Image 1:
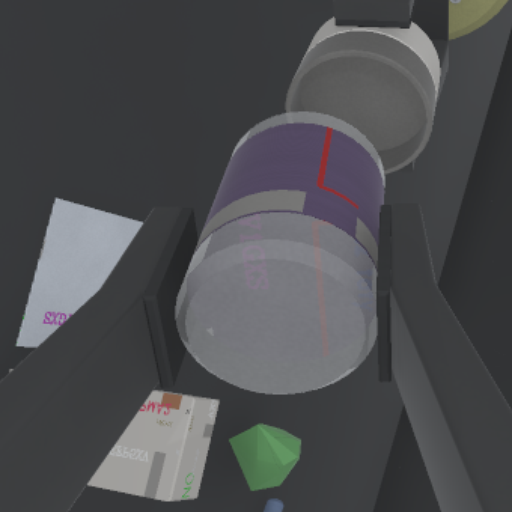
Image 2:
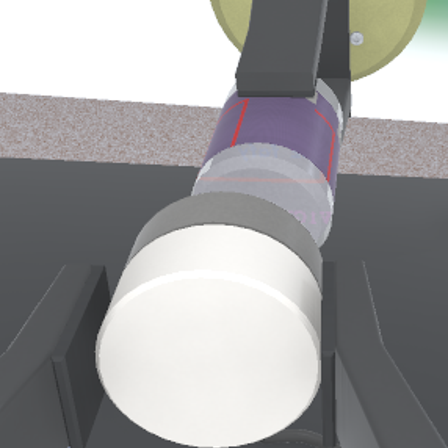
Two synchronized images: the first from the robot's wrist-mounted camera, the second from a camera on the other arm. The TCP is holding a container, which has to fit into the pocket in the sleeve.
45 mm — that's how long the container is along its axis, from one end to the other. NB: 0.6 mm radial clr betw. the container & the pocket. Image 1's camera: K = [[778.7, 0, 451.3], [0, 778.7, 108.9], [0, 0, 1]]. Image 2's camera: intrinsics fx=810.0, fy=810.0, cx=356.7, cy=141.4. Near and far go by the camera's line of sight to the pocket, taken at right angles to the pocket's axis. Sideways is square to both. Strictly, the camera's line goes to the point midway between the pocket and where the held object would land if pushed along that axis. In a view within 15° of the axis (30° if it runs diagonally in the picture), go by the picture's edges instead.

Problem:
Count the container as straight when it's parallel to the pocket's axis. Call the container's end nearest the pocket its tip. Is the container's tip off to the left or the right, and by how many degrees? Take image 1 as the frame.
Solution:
The left, 5°
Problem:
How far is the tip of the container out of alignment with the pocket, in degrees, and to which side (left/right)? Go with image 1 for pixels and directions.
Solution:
5 degrees, left
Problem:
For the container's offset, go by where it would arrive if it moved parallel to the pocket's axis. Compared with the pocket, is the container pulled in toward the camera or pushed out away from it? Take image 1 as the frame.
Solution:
Pulled in
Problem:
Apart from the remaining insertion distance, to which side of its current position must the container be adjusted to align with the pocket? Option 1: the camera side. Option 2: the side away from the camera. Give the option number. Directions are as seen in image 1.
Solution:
2
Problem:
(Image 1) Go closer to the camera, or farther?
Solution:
Farther.
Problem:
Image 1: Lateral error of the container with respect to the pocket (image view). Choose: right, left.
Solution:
Left
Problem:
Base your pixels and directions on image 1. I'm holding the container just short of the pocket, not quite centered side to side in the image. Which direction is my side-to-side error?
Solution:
Leftward.
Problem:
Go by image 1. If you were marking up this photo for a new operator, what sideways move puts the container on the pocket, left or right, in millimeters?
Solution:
Right, 6.2 mm
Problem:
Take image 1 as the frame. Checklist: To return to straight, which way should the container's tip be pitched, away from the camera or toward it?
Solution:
The tip should be pitched 6° toward the camera.
